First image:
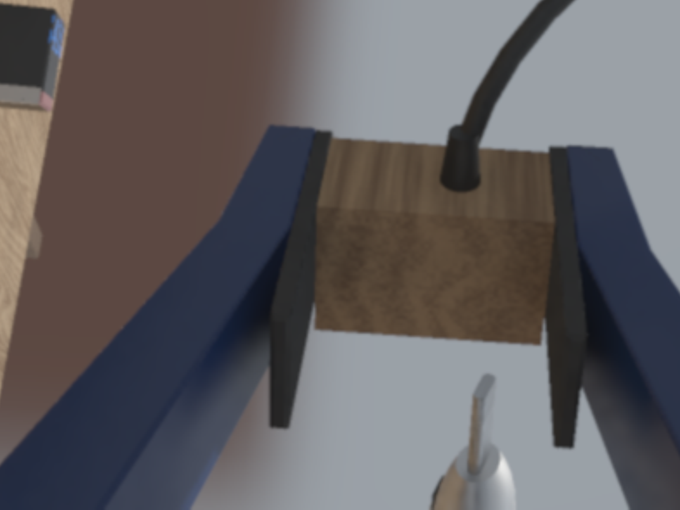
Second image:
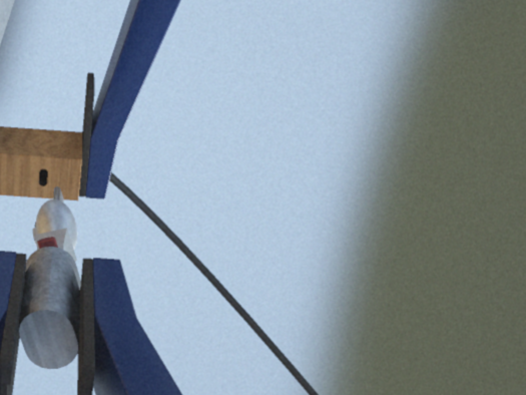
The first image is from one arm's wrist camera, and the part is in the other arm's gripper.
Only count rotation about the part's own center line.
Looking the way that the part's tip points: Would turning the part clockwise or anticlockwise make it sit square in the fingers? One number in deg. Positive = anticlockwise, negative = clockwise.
-19.0

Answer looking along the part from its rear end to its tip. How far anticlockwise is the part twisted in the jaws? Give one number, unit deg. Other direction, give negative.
19.0
